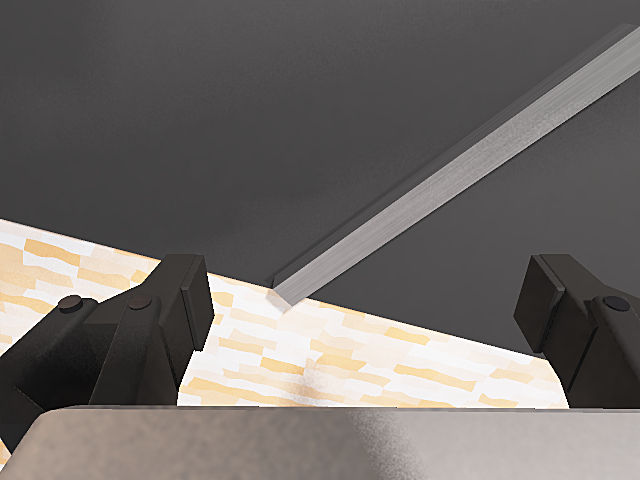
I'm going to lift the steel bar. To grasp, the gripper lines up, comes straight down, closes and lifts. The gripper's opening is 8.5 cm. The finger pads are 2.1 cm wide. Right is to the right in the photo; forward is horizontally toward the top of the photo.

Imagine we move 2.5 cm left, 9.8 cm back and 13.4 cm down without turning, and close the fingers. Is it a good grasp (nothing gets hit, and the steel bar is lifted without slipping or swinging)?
No.
